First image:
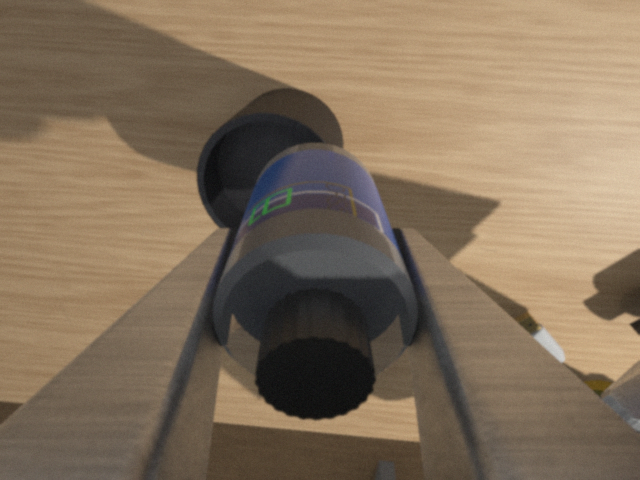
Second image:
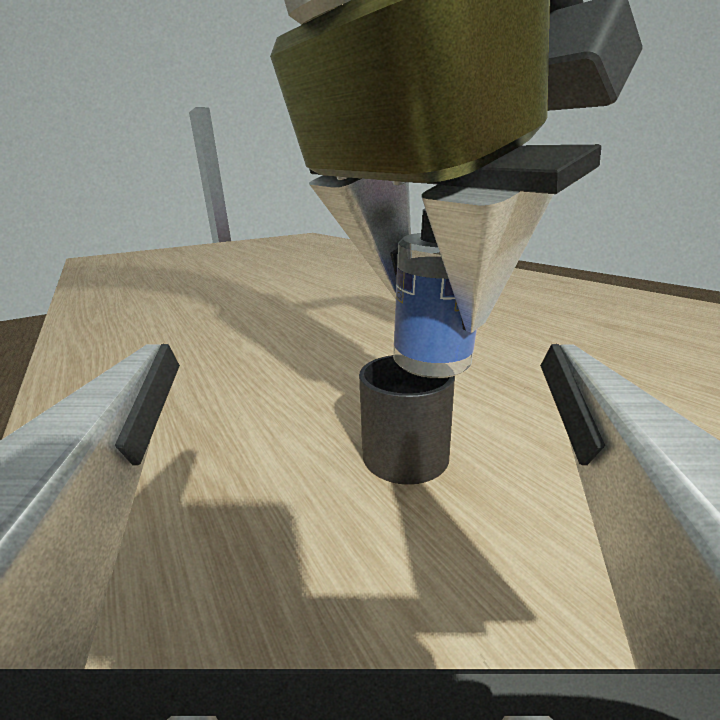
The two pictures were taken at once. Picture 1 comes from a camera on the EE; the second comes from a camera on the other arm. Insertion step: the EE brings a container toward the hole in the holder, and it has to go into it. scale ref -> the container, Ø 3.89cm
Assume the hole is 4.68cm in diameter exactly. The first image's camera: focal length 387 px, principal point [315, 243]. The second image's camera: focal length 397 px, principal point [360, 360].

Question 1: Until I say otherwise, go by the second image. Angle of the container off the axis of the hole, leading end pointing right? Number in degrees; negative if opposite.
-3
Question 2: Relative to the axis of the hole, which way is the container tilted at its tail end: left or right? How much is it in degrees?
3° right
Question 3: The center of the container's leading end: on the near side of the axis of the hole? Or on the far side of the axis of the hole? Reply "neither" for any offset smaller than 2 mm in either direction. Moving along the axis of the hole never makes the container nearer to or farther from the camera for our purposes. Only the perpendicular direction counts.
near side
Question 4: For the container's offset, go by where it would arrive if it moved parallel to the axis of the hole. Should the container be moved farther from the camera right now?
Yes
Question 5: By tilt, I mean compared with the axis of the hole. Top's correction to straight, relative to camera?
3° away from the camera.
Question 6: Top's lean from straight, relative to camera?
3° toward the camera.
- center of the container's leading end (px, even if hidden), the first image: [315, 201]
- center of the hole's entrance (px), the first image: [268, 188]
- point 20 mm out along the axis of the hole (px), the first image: [257, 212]
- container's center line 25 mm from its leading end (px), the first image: [315, 239]
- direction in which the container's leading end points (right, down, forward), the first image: [0.00, -0.50, 0.87]
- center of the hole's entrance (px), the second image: [406, 372]
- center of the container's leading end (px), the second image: [431, 360]
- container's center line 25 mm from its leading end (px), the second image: [436, 314]
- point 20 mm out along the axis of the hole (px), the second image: [406, 338]
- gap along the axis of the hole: 13 mm
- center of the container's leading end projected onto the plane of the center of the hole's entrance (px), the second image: [430, 383]
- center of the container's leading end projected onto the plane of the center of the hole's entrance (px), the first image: [317, 186]
